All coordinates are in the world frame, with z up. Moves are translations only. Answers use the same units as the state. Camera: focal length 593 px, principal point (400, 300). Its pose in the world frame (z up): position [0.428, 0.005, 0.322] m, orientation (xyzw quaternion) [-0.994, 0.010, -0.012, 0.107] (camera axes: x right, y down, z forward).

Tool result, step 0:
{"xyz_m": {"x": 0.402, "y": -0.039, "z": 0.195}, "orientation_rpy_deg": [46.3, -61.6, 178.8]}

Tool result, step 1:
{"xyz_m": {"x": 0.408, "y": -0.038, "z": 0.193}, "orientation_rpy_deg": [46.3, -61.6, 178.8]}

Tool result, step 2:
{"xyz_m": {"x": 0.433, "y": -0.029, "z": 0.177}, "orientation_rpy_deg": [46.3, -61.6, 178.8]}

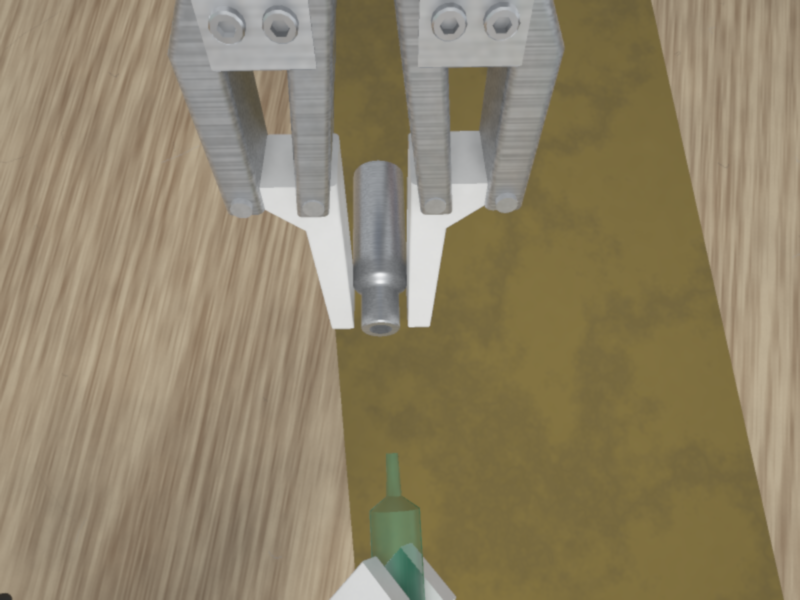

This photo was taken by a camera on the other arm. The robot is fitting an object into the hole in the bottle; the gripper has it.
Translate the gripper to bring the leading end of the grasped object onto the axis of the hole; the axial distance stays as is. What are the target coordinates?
{"x": 0.431, "y": -0.031, "z": 0.171}

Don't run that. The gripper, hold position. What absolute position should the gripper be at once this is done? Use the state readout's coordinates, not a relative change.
{"x": 0.433, "y": -0.029, "z": 0.177}

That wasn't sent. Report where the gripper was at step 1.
{"x": 0.408, "y": -0.038, "z": 0.193}

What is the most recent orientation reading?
[46.3, -61.6, 178.8]
